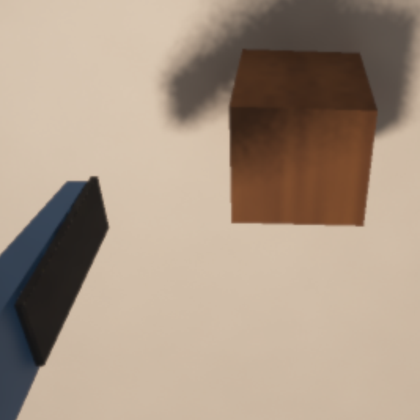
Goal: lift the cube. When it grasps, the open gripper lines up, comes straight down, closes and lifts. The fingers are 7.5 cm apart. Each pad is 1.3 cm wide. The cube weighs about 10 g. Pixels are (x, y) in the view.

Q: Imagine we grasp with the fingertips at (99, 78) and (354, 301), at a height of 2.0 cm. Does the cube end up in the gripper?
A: No
